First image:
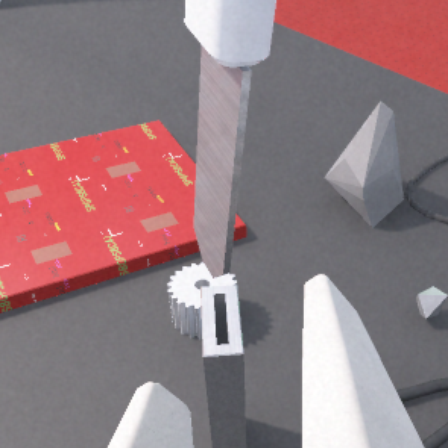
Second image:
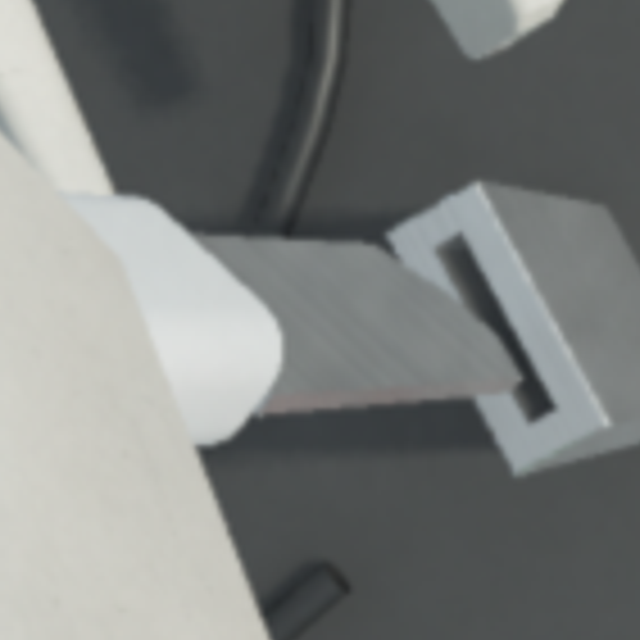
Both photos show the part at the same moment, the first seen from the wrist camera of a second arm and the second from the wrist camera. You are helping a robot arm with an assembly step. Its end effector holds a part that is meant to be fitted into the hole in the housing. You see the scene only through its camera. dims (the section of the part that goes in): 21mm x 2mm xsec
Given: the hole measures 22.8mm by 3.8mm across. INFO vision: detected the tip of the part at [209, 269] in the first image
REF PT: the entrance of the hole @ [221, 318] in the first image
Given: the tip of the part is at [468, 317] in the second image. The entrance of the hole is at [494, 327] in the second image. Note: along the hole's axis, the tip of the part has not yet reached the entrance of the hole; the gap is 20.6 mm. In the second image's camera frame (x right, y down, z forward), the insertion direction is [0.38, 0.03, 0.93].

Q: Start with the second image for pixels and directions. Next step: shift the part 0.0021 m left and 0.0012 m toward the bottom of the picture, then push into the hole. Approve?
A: No. Tilt the part's tail end 7° right, pivoting on its leading end. Turn it 21° clockwise, as seen from its tail end. Then make that move, and slide it straight in.
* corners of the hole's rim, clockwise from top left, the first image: [213, 294], [225, 293], [229, 344], [216, 344]
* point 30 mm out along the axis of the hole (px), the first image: [216, 243]
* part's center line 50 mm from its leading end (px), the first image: [221, 114]
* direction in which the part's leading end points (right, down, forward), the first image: [-0.16, 0.64, 0.75]
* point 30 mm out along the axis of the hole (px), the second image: [425, 329]
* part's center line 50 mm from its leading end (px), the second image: [261, 319]
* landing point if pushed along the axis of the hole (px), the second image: [513, 317]
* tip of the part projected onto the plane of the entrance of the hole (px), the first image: [213, 318]

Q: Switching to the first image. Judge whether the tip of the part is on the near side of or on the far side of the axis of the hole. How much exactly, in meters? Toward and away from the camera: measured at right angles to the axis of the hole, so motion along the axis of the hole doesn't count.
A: 0.0000 m
